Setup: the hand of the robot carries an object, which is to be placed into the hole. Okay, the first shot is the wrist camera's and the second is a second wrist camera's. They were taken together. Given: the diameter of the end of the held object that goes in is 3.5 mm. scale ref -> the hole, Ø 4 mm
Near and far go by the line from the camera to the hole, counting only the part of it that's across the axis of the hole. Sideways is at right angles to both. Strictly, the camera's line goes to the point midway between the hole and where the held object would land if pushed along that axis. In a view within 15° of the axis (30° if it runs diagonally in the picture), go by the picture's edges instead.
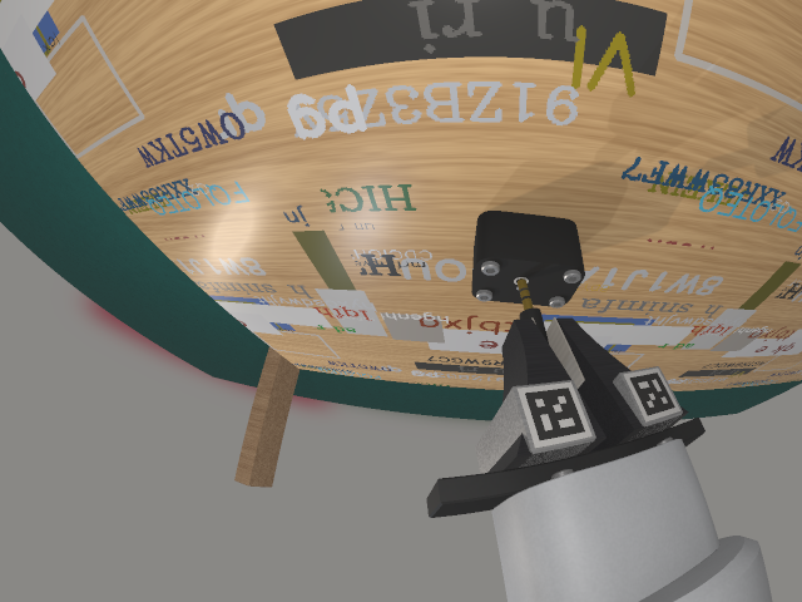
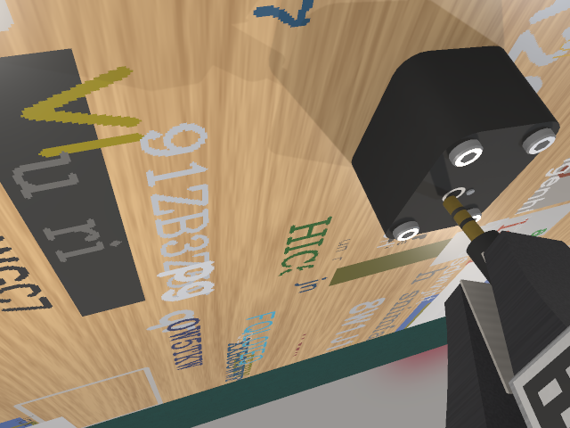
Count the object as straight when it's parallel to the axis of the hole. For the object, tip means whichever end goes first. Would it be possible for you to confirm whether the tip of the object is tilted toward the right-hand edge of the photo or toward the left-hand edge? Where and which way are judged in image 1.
It is tilted toward the left-hand edge.
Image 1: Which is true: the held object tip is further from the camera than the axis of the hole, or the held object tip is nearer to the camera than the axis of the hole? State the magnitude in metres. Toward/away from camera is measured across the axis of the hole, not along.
nearer, 0.0019 m
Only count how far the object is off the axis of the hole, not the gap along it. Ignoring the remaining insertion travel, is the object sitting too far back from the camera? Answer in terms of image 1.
No.
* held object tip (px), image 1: (521,280)
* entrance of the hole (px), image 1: (521,281)
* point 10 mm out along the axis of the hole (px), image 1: (521,304)
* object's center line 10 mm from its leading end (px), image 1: (527,303)
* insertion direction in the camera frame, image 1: [0.15, -0.86, 0.48]
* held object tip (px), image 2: (448,199)
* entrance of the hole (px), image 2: (453,194)
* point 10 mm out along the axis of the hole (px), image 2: (473,229)
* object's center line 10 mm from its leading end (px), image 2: (472,229)
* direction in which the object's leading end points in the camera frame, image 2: [-0.35, -0.70, 0.62]
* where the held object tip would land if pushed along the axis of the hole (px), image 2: (446,196)
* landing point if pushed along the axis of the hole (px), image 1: (521,278)
